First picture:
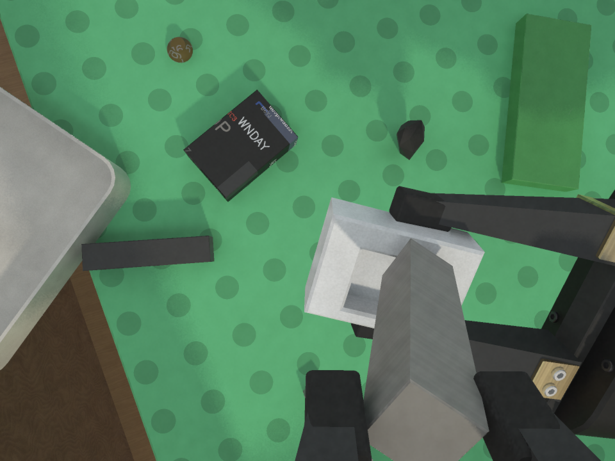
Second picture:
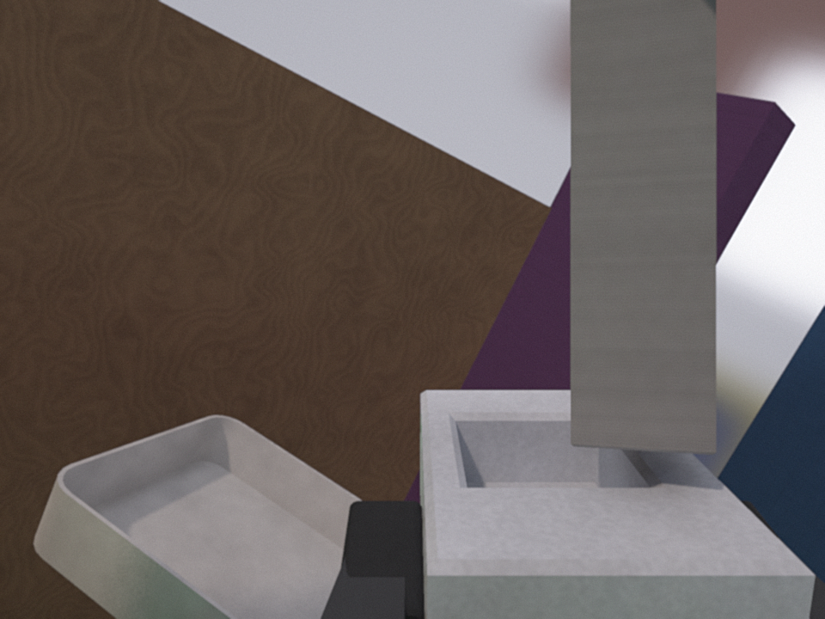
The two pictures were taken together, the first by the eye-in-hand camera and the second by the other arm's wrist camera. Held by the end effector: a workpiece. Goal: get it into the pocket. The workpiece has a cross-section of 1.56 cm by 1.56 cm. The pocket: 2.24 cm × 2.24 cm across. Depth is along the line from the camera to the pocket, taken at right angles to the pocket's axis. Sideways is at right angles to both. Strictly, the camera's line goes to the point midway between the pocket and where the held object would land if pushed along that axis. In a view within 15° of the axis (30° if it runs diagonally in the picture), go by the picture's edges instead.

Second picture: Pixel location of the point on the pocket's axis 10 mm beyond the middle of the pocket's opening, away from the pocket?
(545, 375)
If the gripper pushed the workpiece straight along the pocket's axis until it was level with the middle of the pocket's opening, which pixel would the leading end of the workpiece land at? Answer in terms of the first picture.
(414, 265)
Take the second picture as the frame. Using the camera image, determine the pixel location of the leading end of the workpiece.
(637, 437)
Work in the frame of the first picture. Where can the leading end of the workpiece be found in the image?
(416, 270)
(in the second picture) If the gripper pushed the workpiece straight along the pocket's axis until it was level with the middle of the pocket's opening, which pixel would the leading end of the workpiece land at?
(634, 466)
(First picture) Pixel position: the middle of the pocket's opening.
(385, 288)
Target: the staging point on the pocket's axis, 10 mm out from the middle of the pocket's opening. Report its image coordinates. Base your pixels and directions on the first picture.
(389, 303)
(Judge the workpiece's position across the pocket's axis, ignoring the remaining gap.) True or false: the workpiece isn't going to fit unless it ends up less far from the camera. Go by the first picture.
False
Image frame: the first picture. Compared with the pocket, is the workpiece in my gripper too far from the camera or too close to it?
It's too close to the camera.
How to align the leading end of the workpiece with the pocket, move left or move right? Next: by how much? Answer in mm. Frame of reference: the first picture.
11.6 mm left
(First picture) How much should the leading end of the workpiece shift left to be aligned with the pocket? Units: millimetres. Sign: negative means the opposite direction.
+11.6
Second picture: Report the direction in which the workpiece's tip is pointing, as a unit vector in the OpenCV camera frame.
[0.00, 1.00, 0.00]
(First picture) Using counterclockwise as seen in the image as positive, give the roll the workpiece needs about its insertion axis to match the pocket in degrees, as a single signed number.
17
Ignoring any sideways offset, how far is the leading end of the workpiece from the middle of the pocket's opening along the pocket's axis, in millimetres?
3.9 mm
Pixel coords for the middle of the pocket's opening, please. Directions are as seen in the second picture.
(542, 444)
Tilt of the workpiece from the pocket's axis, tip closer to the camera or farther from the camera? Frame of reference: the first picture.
Farther
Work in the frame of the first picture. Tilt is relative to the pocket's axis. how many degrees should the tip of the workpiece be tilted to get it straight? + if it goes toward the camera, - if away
+7°
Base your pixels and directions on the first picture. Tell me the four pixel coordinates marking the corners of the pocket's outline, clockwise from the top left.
(362, 250), (428, 266), (406, 323), (343, 308)
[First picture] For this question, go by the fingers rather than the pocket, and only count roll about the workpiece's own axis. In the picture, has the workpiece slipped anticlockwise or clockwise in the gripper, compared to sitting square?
clockwise
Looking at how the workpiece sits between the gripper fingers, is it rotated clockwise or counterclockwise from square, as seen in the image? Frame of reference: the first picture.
Clockwise
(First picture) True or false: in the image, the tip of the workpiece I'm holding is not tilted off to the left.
True
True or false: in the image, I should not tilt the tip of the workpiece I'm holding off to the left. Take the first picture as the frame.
False
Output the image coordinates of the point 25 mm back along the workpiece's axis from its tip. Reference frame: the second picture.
(637, 239)
